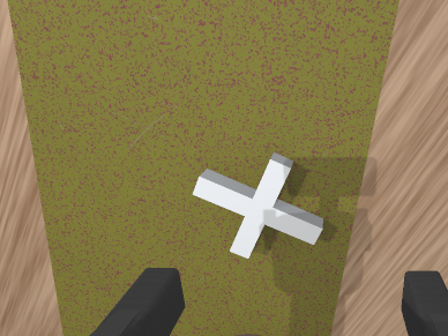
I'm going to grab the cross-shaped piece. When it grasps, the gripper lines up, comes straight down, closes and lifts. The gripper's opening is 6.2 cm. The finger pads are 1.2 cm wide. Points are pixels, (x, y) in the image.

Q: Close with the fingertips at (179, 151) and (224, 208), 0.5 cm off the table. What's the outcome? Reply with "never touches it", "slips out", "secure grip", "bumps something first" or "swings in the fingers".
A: slips out
